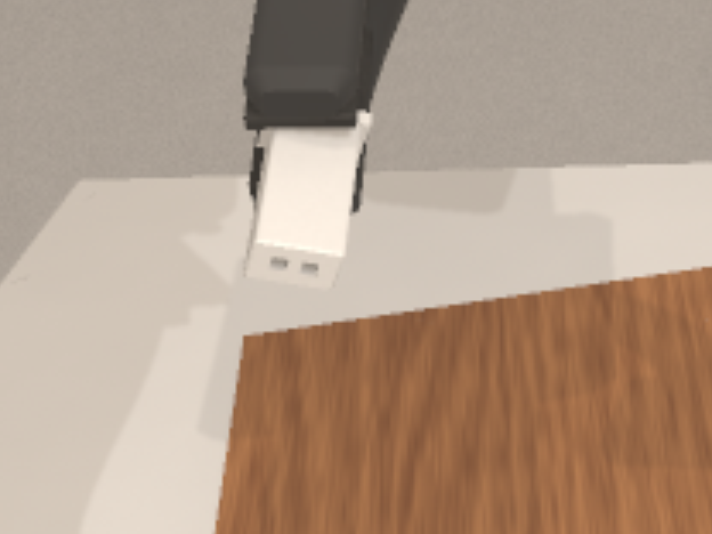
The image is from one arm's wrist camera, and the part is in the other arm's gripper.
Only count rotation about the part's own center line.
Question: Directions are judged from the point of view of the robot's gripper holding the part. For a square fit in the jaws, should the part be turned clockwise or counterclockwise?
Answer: clockwise

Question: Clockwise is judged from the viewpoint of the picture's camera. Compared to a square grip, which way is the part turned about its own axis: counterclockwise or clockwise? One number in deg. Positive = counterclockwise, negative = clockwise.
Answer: -15
